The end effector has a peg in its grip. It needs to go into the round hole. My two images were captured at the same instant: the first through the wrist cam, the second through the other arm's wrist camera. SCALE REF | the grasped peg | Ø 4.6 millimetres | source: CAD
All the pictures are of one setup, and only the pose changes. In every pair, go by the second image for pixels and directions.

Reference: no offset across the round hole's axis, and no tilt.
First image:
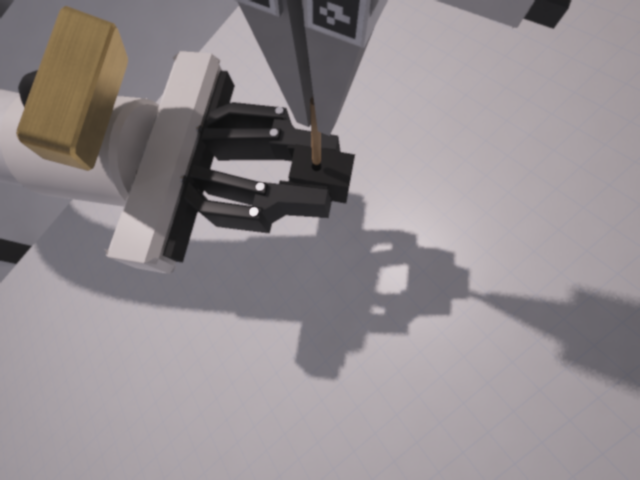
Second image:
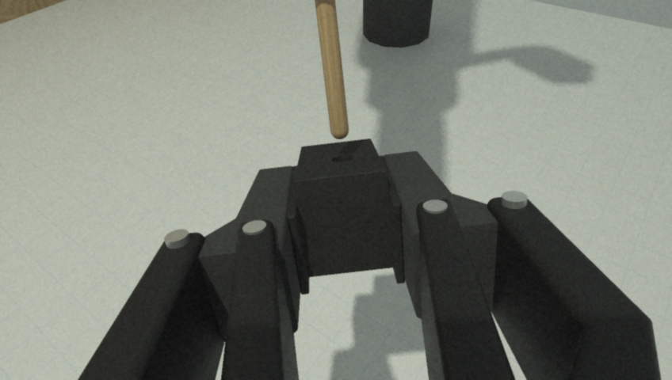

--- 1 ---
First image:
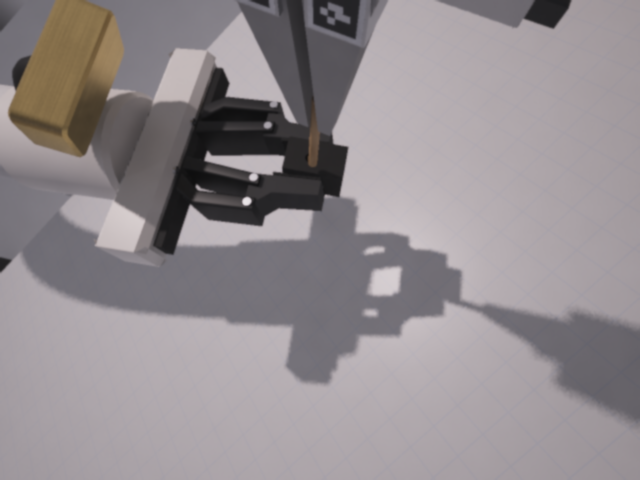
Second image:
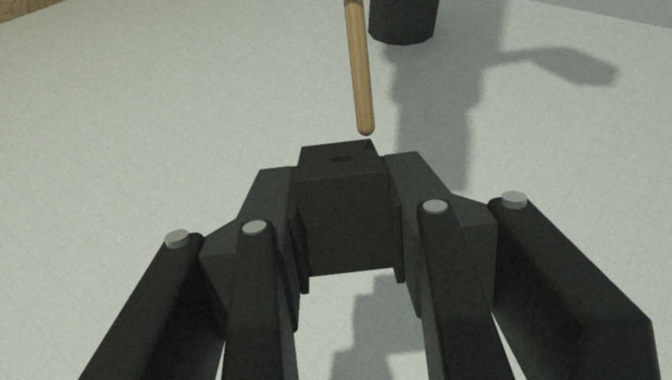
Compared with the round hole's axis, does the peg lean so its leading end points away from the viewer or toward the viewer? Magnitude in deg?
Toward, 1.8°

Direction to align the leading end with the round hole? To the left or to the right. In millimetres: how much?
Left, 6.6 mm

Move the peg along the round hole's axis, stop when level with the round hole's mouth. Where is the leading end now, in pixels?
[368, 153]

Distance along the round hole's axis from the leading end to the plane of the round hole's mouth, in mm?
4.5 mm

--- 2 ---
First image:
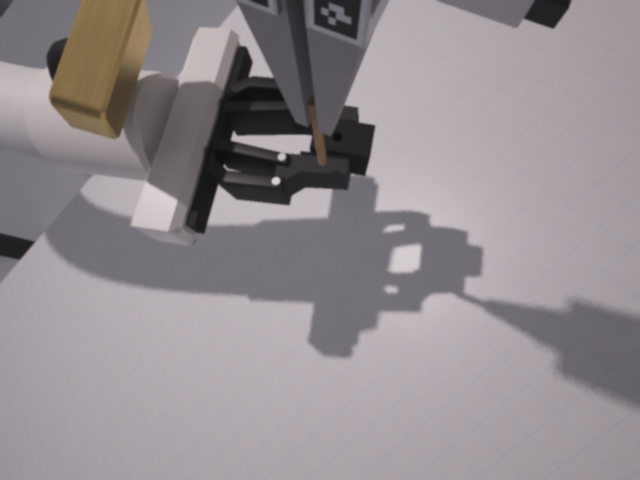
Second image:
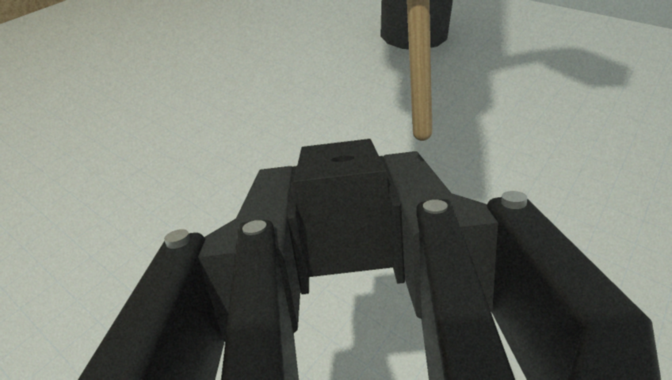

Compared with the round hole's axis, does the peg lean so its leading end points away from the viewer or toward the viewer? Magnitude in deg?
Away, 4.5°

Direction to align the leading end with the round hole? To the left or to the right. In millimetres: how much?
Left, 19.6 mm

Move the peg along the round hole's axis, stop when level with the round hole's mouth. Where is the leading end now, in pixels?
[423, 154]

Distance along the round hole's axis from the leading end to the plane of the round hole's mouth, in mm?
3.4 mm

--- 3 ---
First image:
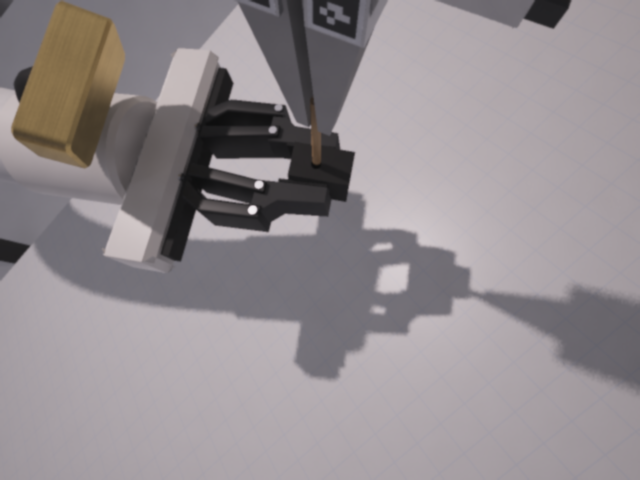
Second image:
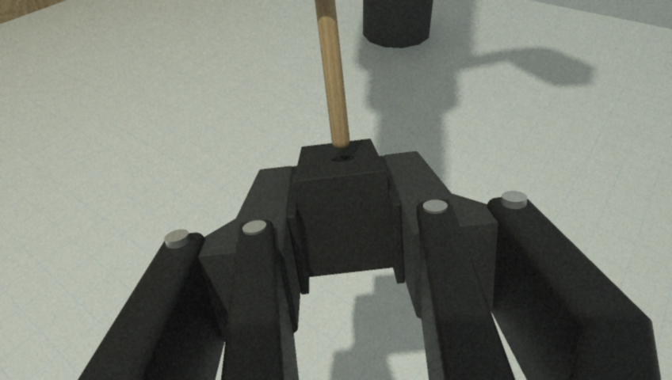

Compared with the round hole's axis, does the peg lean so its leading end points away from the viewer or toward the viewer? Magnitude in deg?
Away, 0.1°

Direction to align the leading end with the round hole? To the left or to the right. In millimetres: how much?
0.0 mm

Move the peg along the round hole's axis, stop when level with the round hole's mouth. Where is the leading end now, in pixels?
[342, 158]

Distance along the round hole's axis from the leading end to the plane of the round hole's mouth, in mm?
2.4 mm
